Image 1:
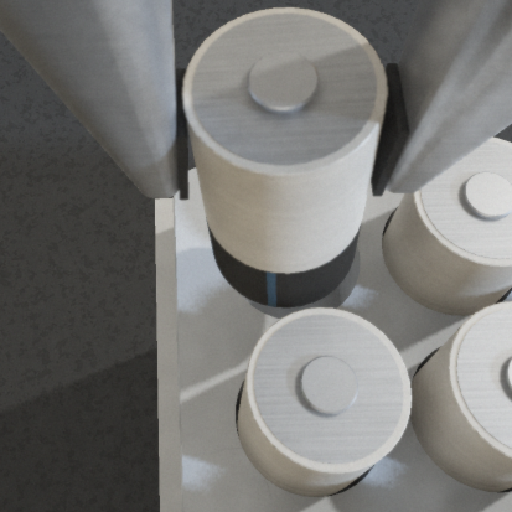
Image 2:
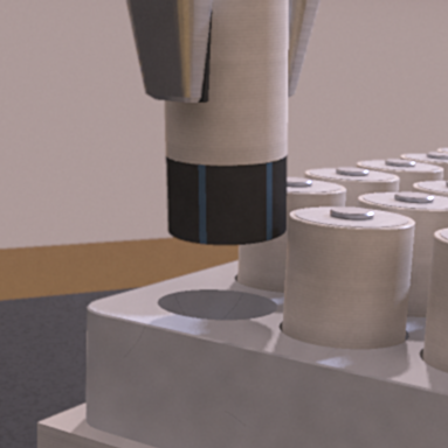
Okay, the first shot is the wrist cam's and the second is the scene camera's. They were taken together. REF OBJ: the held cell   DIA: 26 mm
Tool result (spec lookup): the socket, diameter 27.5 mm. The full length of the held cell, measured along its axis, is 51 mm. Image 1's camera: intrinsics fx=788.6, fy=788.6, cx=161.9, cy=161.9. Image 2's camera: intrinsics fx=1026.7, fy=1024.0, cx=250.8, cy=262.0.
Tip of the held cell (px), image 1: [282, 240]
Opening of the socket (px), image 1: [292, 256]
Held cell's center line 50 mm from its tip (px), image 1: [283, 84]
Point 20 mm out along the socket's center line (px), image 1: [303, 214]
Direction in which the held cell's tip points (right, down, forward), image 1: [0.13, 0.48, 0.87]
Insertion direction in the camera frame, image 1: [0.04, 0.49, 0.87]
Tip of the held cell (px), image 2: [227, 230]
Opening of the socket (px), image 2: [217, 303]
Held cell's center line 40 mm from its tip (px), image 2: [225, 45]
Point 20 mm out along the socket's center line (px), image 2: [221, 217]
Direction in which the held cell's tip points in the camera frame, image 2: [0.00, 0.96, 0.28]
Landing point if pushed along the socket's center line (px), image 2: [223, 310]
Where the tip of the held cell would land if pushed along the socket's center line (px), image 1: [274, 276]

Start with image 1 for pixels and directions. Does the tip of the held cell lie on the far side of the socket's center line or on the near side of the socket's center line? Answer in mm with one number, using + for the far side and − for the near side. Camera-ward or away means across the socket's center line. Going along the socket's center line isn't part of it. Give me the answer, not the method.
-5.2

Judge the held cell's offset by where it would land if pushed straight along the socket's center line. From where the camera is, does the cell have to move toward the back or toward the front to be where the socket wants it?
back

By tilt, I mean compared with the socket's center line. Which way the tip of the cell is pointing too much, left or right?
It points too much to the right.

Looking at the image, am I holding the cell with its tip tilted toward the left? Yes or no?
No

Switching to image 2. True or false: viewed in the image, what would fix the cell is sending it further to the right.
False

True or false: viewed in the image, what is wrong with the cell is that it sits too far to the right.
True

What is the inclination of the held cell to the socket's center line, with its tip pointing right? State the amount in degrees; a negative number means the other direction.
3

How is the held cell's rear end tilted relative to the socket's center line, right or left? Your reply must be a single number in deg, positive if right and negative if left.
-3
